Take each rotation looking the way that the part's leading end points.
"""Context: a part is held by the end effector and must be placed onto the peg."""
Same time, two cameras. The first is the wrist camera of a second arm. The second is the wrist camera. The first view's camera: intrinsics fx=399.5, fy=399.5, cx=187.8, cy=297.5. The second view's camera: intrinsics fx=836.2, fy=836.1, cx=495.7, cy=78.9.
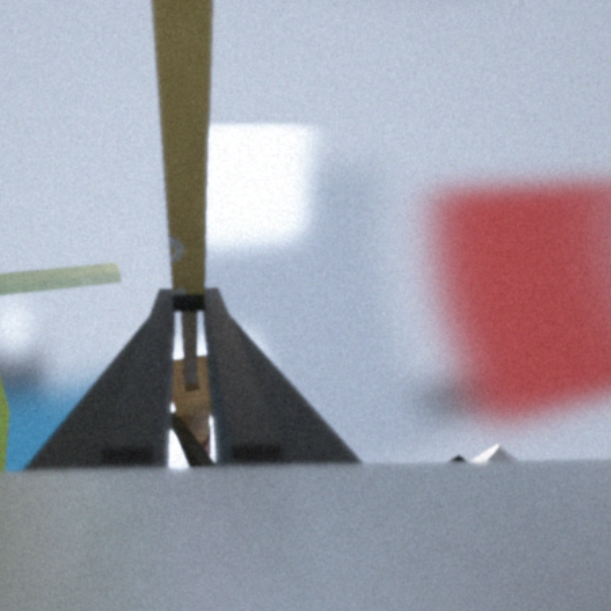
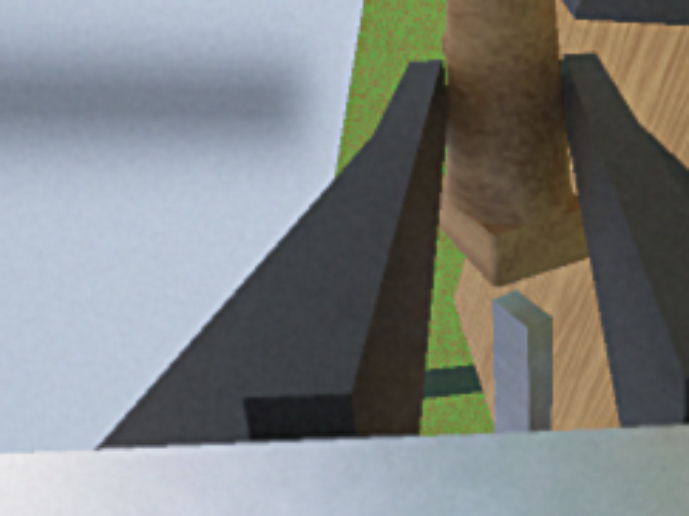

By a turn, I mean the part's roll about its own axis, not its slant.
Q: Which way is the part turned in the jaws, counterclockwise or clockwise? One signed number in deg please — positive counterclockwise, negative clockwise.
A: 26.4
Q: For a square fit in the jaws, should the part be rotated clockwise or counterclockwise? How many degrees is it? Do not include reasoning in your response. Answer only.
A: clockwise, 26.4 degrees
